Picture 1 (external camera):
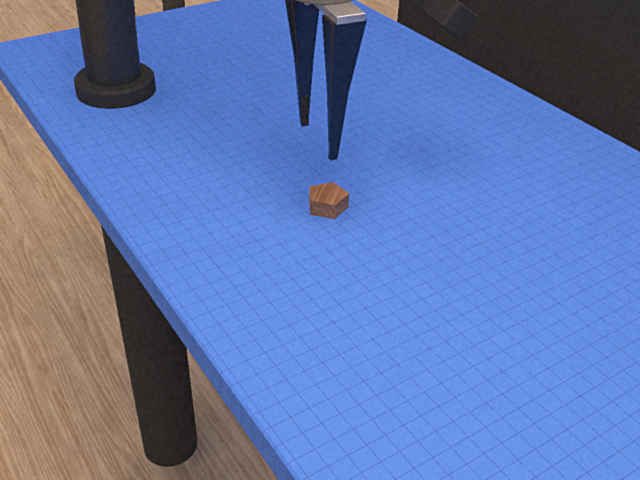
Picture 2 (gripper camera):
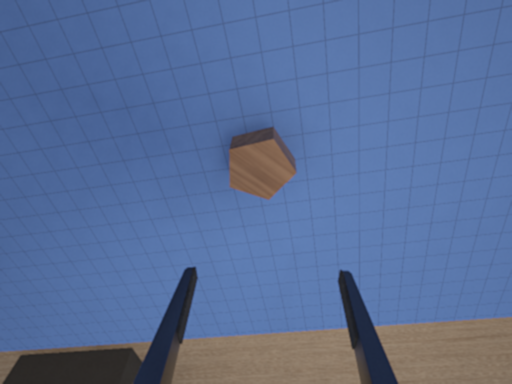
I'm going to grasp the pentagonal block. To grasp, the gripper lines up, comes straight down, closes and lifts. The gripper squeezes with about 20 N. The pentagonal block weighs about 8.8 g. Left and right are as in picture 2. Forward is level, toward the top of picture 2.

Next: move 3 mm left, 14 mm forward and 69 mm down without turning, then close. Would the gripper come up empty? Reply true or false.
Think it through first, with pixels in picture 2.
Open fingertips: (211, 158) and (314, 159)
Their height above the table: 5 mm
Way in: clear.
The fingers overlap it by 10 mm from their tips.
Width at the pads: 35 mm
Once gripped, the pads press on it head-on.
Weight: about 8.8 g
Center of mass: (259, 163), 2 mm horizontally from the middle of where it's gripped
The pads can hold that.
Answer: false
